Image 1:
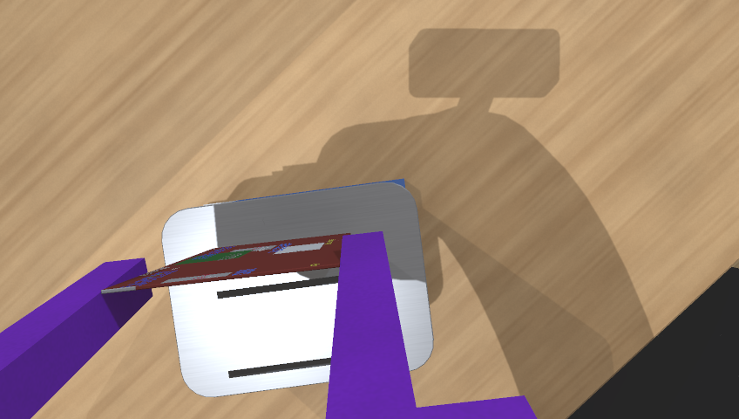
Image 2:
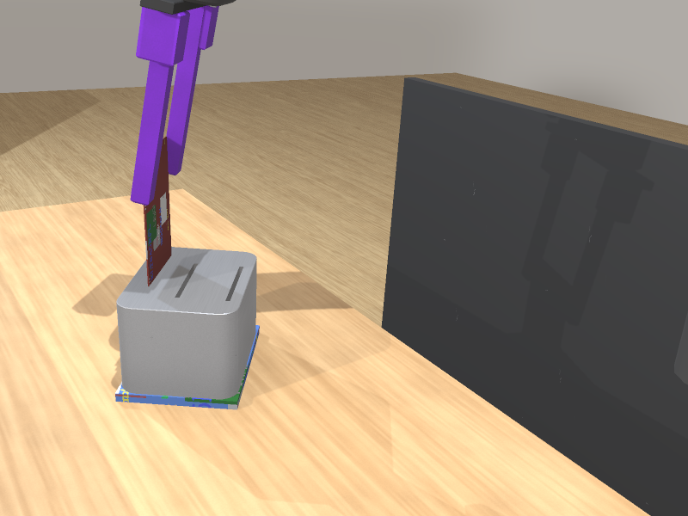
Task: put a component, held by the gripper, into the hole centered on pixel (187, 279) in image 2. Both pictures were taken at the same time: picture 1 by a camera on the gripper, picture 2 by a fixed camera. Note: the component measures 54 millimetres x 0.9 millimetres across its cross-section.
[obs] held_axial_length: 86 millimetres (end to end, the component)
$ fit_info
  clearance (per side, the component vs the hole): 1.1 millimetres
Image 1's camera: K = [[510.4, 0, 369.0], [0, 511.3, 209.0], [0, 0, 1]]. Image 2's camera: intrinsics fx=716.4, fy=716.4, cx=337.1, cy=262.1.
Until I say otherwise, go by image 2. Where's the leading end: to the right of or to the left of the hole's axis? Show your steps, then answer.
Leading end at (160, 270), hole at (187, 279)
Gap along the axis ≈ 4.8 mm
Pushed straight in, it lands at (160, 276)
Its miss has a component of 26.3 px left
Scale that way ≈ 1.51 px/mm
Offset = 26.3 / 1.51 = 17.4 mm
So: Left

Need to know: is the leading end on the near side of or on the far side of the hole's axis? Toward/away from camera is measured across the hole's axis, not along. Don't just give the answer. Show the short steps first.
Image 2: leading end at (160, 270), hole at (187, 279)
Image 1: leading end at (282, 241), hole at (286, 286)
Let g be the gap along the axis, d the offset away from image 2's camera, and s the offset to the right in image 2
s ≈ -17.4 mm
In image 2 it looks 6.9 mm out along the axis: 0.91 g + 0.41 d + 0.01 s = 6.9
In image 1 it looks -12.5 mm out along the axis: 0.24 g - 0.85 d + 0.46 s = -12.5
Solving: g = 4.8 mm, d = 6.6 mm
So: Far side

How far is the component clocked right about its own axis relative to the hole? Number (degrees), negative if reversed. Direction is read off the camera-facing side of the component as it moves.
-1

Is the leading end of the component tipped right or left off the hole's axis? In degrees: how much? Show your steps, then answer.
Leading end at (160, 270)
50 mm back along its center line: (157, 200)
If it were straight, that would be at (157, 200)
The difference has a component of 0.4 px left
At about 1.58 px/mm, that's 0.4 / 1.58 = 0.3 mm
Its back end leans asin(0.3 / 50) = 0° that way
So: 0 degrees
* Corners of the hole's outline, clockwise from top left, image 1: (216, 291), (354, 273), (355, 280), (217, 299)
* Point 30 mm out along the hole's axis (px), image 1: (272, 302)
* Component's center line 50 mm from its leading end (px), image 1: (255, 258)
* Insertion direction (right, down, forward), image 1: [-0.01, -0.04, 1.00]
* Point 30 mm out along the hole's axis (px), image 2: (185, 238)
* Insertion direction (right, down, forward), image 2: [-0.06, 0.92, 0.39]
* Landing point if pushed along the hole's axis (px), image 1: (284, 240)

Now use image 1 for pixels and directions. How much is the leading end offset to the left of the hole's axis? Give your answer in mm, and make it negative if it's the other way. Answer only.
0.5
